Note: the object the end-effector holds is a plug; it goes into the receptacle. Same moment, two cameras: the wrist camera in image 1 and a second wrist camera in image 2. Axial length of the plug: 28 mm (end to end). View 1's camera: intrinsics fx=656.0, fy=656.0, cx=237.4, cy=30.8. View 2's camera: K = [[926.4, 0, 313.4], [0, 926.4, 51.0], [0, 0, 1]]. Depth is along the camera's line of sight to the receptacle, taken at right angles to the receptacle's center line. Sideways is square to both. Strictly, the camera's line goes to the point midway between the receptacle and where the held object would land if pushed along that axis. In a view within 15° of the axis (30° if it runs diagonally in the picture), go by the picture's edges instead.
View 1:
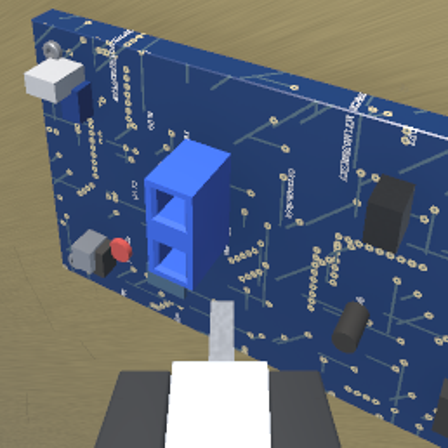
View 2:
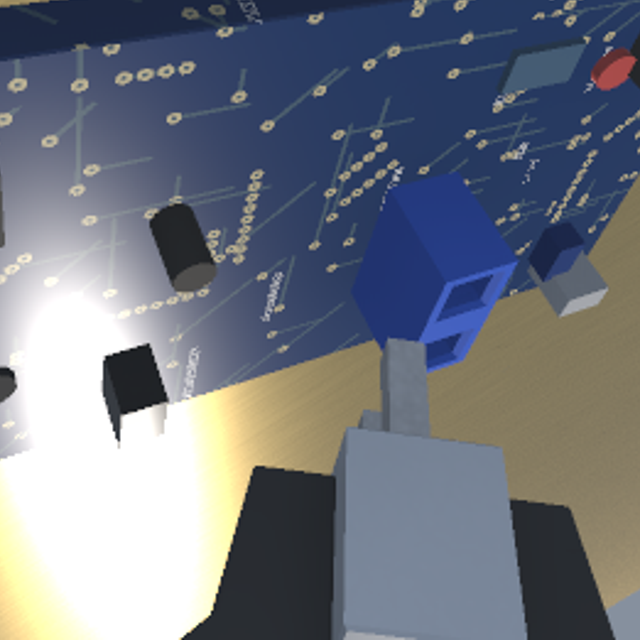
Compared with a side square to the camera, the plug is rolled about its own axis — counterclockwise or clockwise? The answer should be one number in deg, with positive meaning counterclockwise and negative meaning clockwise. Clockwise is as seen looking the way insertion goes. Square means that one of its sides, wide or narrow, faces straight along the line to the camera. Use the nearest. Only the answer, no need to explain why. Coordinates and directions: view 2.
-13
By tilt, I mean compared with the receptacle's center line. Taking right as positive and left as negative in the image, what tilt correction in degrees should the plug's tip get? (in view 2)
-21°
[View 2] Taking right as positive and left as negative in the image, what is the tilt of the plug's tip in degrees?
21°
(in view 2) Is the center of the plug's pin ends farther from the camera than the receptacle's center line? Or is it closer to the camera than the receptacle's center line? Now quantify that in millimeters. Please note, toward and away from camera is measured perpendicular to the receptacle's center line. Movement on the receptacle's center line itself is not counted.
closer, 13.8 mm
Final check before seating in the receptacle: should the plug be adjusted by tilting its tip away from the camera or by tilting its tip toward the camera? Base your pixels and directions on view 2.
It should be adjusted by tilting its tip 19° toward the camera.
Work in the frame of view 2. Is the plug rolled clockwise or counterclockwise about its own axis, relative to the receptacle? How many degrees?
0°
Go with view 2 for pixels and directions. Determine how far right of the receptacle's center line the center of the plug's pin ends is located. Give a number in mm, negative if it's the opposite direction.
-9.6
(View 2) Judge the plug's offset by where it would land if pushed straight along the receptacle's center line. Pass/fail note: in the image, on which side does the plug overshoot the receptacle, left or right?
Left
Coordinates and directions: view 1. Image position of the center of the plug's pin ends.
x=222, y=331
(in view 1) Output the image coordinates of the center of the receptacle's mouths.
x=169, y=236
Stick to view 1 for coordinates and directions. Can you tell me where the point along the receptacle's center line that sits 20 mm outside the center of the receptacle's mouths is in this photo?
x=97, y=319
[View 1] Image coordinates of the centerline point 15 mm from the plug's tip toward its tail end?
x=220, y=426
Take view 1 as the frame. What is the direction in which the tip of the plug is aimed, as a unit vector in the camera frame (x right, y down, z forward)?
[0.00, -0.52, 0.85]
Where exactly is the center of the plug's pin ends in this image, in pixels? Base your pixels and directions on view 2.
x=389, y=387
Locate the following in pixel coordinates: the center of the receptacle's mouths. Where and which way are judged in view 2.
x=455, y=325
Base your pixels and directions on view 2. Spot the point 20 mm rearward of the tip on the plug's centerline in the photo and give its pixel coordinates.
x=394, y=598
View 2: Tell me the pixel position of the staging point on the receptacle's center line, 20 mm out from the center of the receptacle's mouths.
x=551, y=487
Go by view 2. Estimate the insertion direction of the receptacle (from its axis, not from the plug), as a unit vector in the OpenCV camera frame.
[-0.40, -0.66, 0.63]
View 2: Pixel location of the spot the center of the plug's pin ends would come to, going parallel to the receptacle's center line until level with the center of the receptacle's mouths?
x=357, y=325
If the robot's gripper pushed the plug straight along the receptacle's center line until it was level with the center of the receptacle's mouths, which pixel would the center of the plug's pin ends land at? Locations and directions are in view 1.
x=243, y=299
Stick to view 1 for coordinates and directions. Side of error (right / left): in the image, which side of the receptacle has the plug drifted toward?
Right
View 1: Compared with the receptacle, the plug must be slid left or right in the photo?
Left
